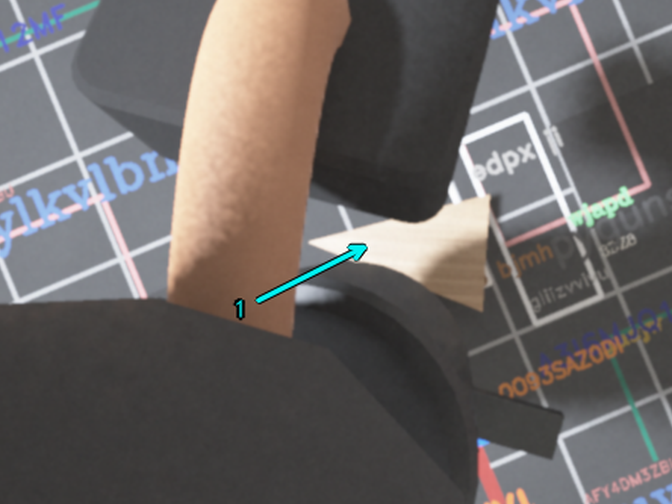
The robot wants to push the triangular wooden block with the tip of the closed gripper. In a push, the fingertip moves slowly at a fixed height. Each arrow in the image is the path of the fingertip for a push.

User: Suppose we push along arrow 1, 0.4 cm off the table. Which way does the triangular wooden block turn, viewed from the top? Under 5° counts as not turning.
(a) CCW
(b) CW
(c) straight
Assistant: b
